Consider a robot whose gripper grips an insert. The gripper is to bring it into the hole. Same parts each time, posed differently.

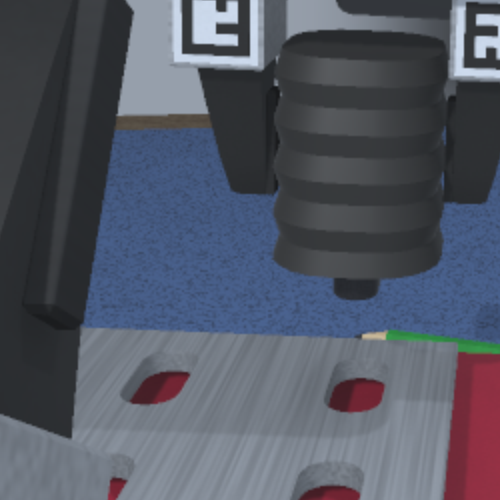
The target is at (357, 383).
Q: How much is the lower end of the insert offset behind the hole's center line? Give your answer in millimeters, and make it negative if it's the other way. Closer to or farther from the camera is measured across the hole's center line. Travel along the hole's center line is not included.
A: 0.0
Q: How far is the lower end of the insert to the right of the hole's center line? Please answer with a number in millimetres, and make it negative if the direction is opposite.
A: 0.0

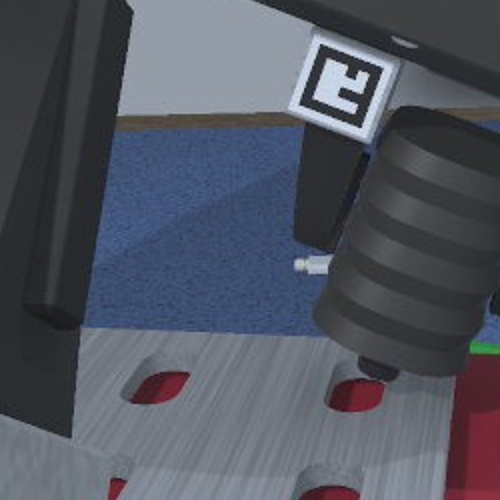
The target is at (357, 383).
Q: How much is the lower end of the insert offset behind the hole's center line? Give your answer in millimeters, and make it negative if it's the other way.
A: -1.6
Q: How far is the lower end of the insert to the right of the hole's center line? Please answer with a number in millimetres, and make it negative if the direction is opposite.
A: +4.7

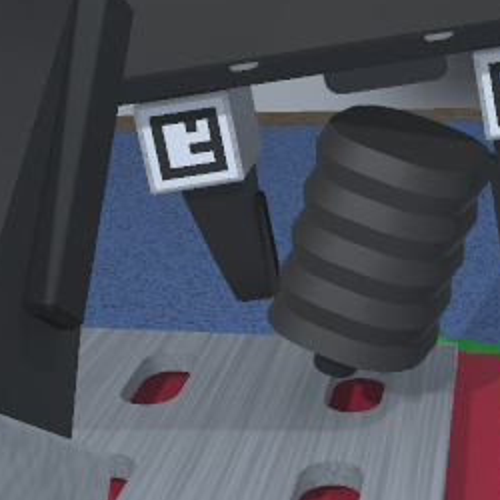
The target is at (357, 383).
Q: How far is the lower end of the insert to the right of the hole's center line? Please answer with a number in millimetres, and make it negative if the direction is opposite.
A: -2.4

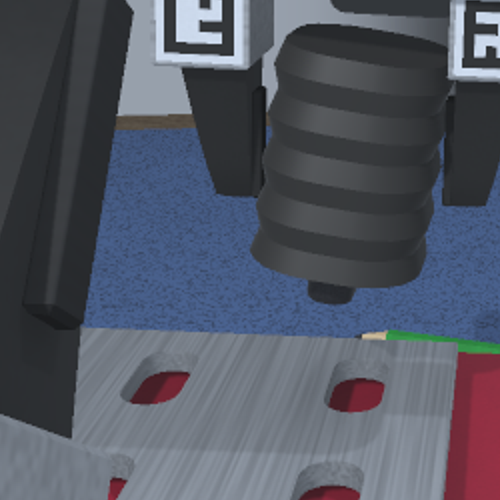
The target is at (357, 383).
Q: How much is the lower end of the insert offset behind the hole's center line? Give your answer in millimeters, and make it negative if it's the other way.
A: -4.8
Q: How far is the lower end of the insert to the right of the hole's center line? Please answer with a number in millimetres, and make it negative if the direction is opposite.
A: -4.5

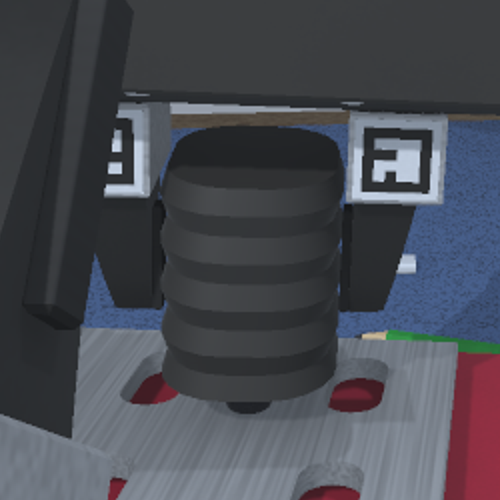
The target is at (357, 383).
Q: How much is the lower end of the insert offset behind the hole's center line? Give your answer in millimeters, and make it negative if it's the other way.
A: -4.8
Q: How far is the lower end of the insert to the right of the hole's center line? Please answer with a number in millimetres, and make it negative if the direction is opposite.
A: -20.6

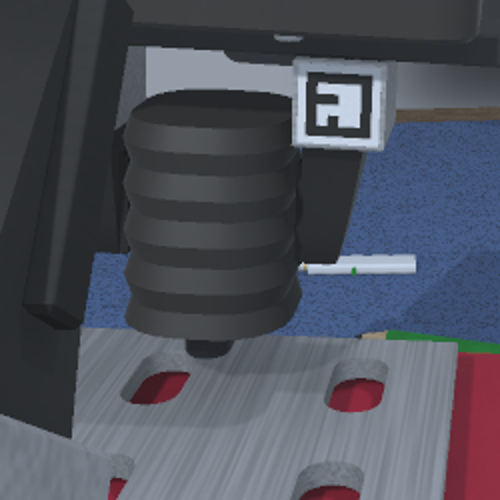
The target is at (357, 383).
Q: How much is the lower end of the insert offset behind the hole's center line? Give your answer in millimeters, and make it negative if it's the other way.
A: +7.5
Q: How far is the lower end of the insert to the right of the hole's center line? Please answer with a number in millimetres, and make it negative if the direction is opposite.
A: -28.2

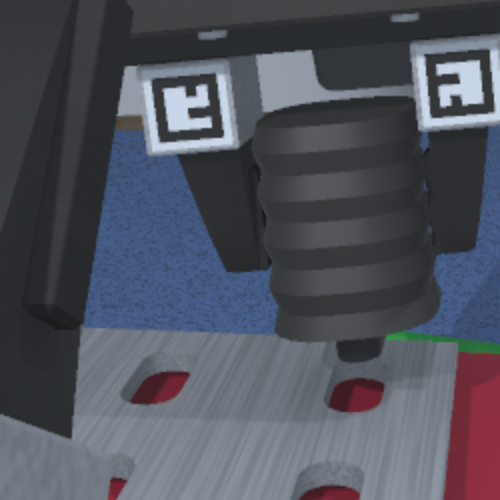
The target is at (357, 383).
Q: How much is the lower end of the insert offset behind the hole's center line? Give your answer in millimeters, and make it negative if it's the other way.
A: +0.2
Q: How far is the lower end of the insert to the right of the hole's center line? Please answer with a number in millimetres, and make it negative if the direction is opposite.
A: +1.2

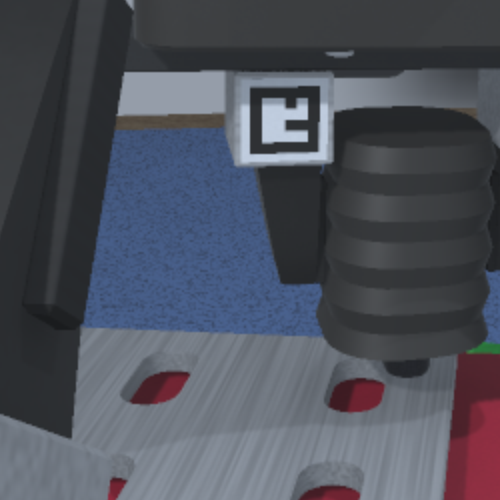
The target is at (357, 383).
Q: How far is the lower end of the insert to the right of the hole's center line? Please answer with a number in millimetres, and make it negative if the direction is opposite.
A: +8.5
